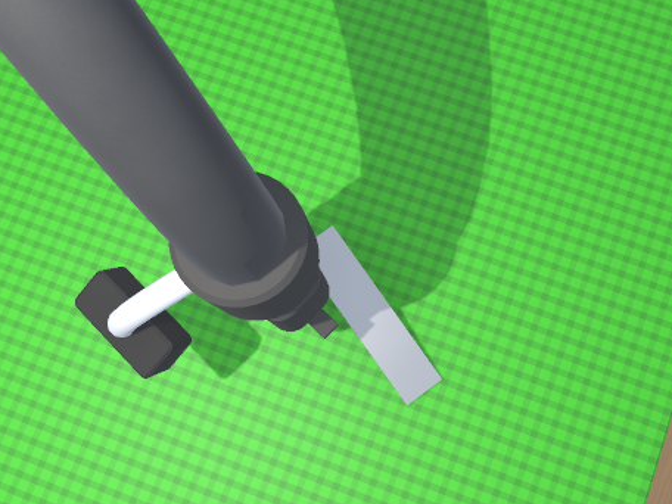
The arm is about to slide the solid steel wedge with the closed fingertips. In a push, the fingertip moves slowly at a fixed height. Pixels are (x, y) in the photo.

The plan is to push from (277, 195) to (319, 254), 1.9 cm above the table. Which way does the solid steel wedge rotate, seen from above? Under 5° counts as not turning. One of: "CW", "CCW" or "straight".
straight
